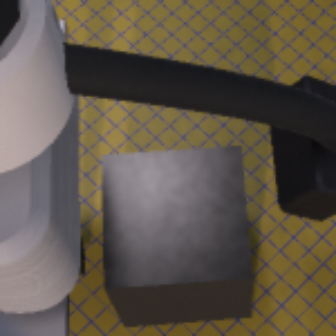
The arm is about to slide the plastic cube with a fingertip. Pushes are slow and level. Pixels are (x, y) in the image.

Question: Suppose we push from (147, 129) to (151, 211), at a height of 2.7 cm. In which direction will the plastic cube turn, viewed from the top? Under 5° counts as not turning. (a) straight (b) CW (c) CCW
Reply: c
